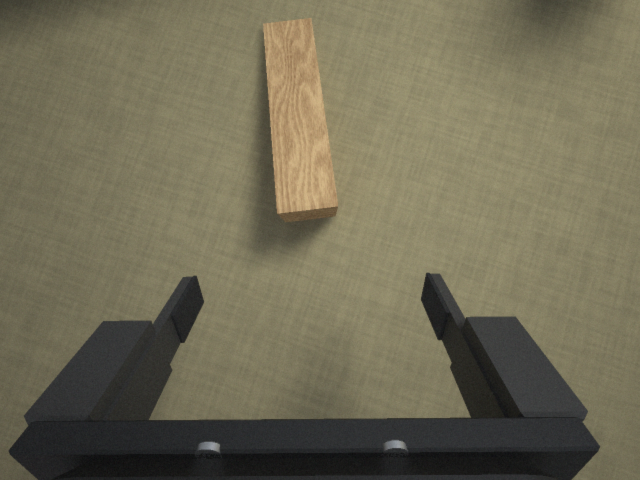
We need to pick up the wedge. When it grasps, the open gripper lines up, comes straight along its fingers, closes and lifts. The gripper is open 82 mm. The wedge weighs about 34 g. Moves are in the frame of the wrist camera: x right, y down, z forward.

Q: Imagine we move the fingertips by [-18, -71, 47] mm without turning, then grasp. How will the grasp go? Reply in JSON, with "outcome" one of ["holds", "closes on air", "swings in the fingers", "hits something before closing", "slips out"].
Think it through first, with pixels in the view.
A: Open fingertips: [203, 140] and [358, 137]
Their height above the table: 13 mm
Way in: clear.
The fingers overlap it by 19 mm from their tips.
Width at the pads: 28 mm
Once gripped, the pads press on it head-on.
Weight: about 34 g
Center of mass: [300, 139]
The pads can hold that.
Answer: {"outcome": "holds"}
